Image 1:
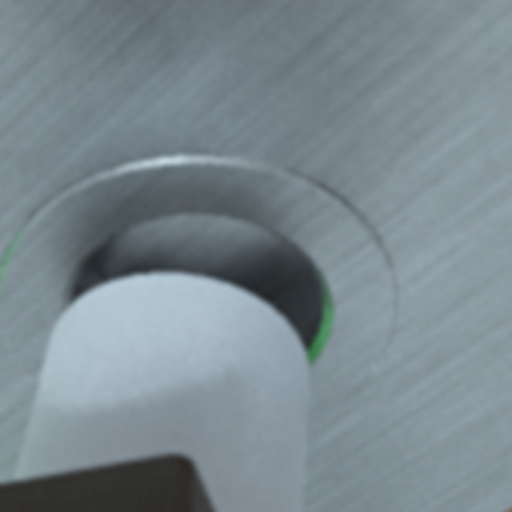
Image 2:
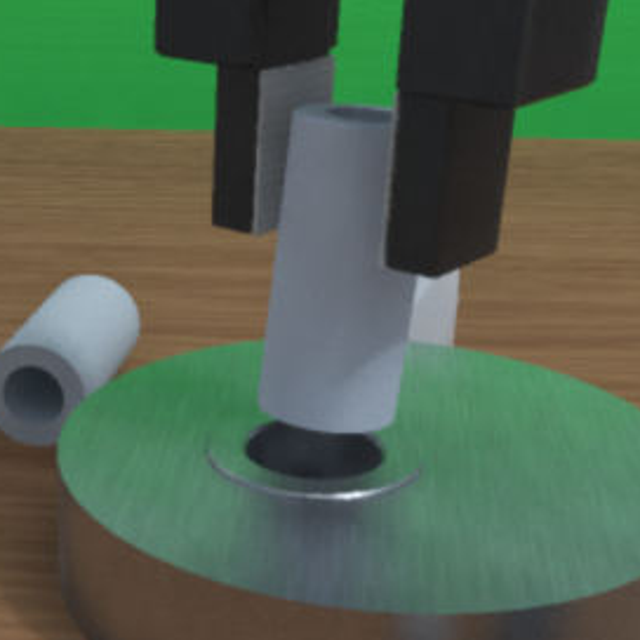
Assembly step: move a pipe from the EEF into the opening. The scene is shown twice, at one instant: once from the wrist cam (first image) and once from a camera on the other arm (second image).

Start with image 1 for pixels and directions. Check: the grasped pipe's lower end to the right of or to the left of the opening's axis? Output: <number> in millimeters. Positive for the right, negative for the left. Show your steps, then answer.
Tip at (178, 370), opening at (197, 317)
Gap along the axis ≈ 7.8 mm
Pushed straight in, it lands at (180, 314)
Its miss has a component of 17.7 px to the left
Scale that way ≈ 9.86 px/mm
Offset = 17.7 / 9.86 = 1.8 mm
So: -1.8
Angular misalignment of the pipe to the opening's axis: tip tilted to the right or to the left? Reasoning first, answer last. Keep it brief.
Tip at (178, 370)
10 mm back along its center line: (166, 448)
If it were straight, that would be at (175, 448)
The difference has a component of 9.3 px to the left
At about 10.91 px/mm, that's 9.3 / 10.91 = 0.9 mm
Its tail end leans asin(0.9 / 10) = 5° that way, so its tip points to the right
So: right
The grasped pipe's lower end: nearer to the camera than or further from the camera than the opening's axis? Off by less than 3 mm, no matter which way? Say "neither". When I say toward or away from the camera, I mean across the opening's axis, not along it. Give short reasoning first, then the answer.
Image 1: tip at (178, 370), opening at (197, 317)
Image 2: tip at (325, 407), opening at (314, 447)
Let g be the gap along the axis, d the offset away from image 1's camera, and s the offset to the right in image 1
s ≈ -1.8 mm
In image 1 it looks 5.2 mm out along the axis: 0.69 g + 0.72 d + 0.01 s = 5.2
In image 2 it looks 1.6 mm across the axis (right is positive): -0.65 d - 0.76 s = 1.6
Solving: g = 7.9 mm, d = -0.4 mm
So: neither
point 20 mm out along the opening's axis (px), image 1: (195, 469)
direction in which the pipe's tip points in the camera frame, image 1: [0.07, -0.66, 0.75]
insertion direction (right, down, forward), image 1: [-0.01, -0.66, 0.75]
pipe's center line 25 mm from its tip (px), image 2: (344, 276)
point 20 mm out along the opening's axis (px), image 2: (321, 347)
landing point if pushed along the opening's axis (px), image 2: (322, 445)
